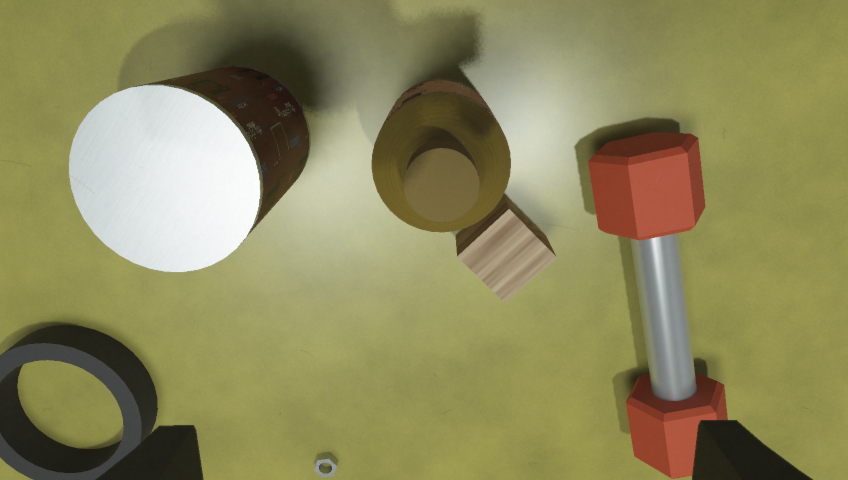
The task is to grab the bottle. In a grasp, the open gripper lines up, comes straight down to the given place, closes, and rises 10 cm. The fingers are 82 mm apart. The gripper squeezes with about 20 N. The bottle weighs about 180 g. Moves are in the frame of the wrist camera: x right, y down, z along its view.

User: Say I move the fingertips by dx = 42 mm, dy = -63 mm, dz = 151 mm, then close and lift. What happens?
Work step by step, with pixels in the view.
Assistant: Open fingertips: (435, 172) and (646, 168)
Their height above the table: 104 mm
Way in: a finger hits the bottle at (423, 197).
Answer: A finger hits the bottle on the way in.

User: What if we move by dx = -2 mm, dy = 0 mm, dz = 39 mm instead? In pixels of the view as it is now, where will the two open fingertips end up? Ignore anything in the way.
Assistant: (250, 404) and (617, 401)
